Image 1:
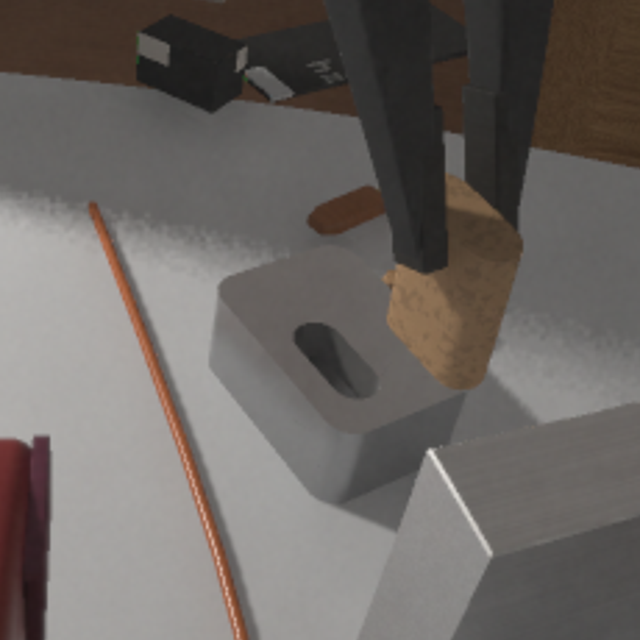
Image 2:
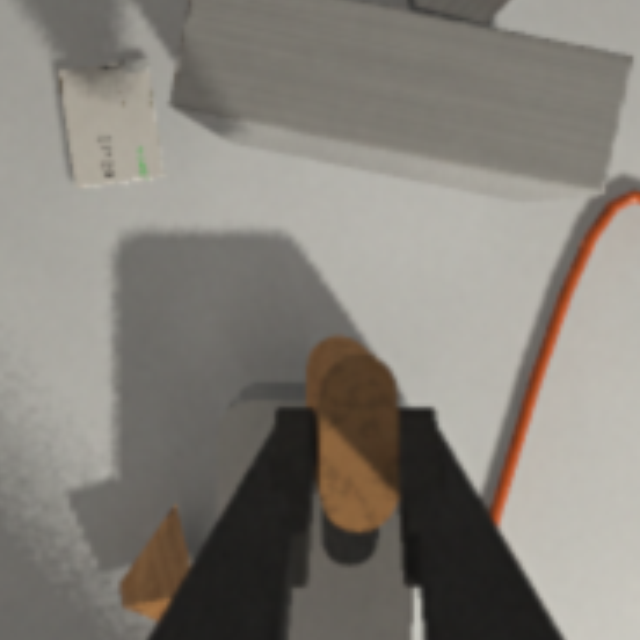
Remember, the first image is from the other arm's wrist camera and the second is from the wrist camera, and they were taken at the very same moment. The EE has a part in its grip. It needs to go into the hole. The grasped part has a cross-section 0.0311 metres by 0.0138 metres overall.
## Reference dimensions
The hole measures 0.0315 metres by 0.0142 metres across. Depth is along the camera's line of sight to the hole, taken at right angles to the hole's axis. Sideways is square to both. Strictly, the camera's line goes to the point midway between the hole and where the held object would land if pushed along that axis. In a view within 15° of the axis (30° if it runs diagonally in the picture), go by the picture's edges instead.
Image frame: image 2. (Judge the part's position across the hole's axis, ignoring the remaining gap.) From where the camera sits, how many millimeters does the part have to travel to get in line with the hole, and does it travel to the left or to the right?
2.3 mm, to the right
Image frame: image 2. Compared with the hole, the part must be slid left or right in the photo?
Right
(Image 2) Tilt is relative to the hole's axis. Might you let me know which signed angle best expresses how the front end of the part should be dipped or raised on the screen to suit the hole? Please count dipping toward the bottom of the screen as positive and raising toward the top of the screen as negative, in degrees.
-2°
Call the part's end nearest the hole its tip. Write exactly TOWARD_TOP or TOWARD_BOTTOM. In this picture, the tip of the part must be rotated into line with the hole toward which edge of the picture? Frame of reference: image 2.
TOWARD_TOP
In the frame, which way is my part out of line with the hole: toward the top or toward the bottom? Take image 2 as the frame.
top
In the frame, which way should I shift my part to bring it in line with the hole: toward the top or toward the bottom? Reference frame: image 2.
bottom
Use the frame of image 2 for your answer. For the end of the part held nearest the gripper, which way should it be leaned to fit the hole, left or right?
left
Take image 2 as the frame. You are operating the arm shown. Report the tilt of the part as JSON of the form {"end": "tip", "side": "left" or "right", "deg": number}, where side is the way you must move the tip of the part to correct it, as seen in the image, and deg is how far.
{"end": "tip", "side": "right", "deg": 6}
